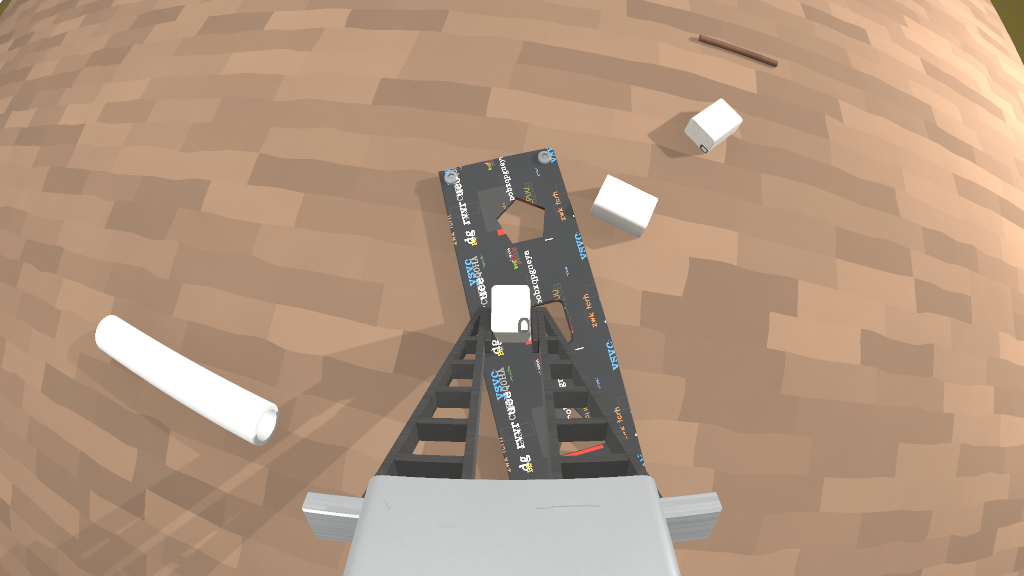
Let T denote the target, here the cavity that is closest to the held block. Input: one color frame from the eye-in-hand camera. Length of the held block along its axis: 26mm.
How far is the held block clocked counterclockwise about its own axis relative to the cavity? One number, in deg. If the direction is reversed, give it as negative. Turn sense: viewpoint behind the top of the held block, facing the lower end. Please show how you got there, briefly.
Across its lower end, its midline runs from (497,321) to (530,321)
Matched to the cavity, that would run from (497,325) to (530,317)
So it's rolled about 14° clockwise
Answer: -14
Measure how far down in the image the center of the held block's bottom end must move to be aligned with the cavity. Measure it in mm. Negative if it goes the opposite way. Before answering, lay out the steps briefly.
Lower end at (514,321), cavity at (550,323)
Gap along the axis ≈ 6.4 mm
Pushed straight in, it lands at (514,324)
Its miss has a component of 0.4 px down in the image
Scale that way ≈ 2.31 px/mm
Offset = 0.4 / 2.31 = 0.2 mm
Answer: -0.2
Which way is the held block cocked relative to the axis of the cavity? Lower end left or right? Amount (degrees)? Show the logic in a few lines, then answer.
Lower end at (514,321)
20 mm back along its center line: (511,311)
If it were straight, that would be at (514,311)
The difference has a component of 3.0 px left
At about 2.7 px/mm, that's 3.0 / 2.7 = 1.1 mm
Its top leans asin(1.1 / 20) = 3° that way, so its lower end points right
Answer: Right, 3°
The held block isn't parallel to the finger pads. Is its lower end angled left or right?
Right
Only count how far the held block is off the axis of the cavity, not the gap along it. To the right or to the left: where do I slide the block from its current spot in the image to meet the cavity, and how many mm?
To the right, 15.6 mm
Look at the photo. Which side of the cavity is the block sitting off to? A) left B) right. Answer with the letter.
A
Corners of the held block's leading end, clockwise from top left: (497,301), (530,300), (530,342), (497,342)
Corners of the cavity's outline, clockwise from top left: (528,307), (561,299), (573,340), (539,349)
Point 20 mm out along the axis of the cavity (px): (554,314)
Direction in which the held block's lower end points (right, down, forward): [0.06, 0.25, 0.97]
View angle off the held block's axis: 11°
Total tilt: 3°
